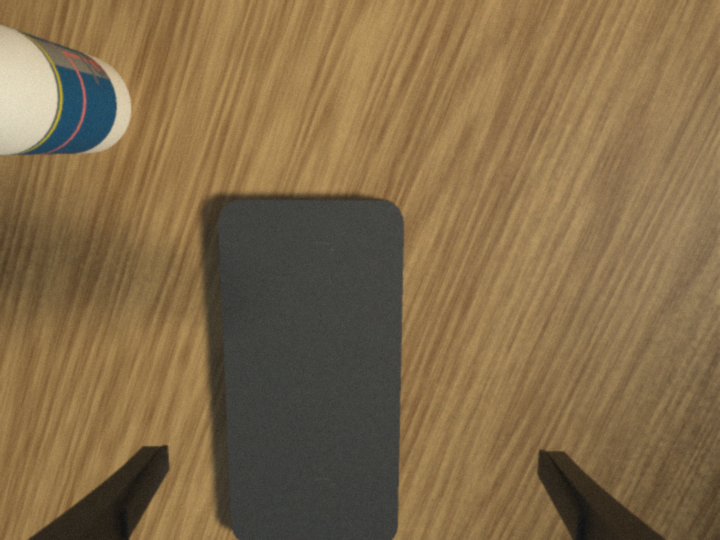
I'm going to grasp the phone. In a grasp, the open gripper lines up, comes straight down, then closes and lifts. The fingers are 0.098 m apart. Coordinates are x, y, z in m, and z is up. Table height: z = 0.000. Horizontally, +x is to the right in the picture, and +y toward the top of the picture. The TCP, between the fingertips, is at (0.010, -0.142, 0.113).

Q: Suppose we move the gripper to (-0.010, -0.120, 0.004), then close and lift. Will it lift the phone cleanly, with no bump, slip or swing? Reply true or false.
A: true

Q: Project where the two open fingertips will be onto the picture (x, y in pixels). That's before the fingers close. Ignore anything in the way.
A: (196, 283) and (420, 286)

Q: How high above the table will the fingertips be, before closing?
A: 0.004 m

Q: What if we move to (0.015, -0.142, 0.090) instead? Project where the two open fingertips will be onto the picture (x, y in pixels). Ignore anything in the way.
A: (209, 417) and (531, 421)

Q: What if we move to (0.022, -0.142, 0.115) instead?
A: (213, 461) and (586, 465)

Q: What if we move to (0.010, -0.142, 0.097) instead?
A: (186, 428) and (521, 432)
